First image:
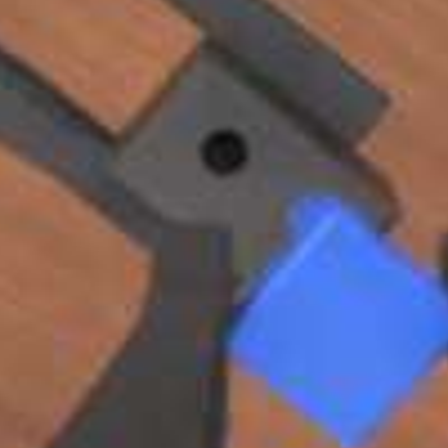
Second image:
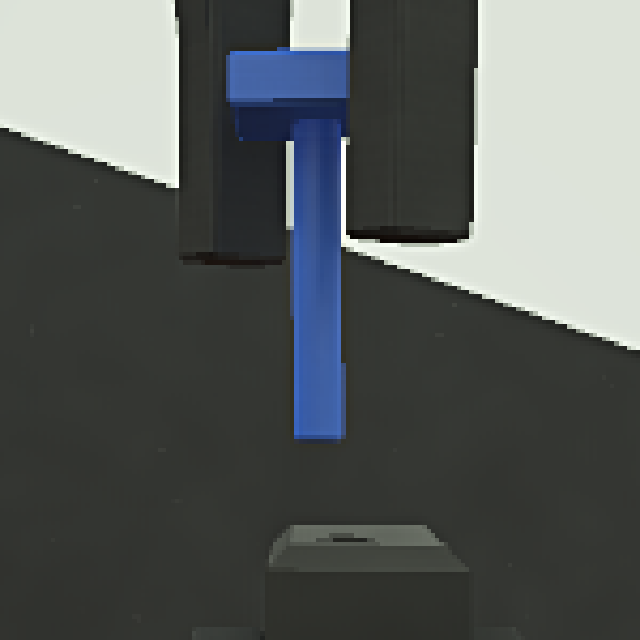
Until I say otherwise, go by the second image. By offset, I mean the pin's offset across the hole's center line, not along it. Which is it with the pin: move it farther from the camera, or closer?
Move it closer to the camera, 9.1 mm.
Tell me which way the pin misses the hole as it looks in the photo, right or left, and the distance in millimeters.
Left, 2.3 millimeters
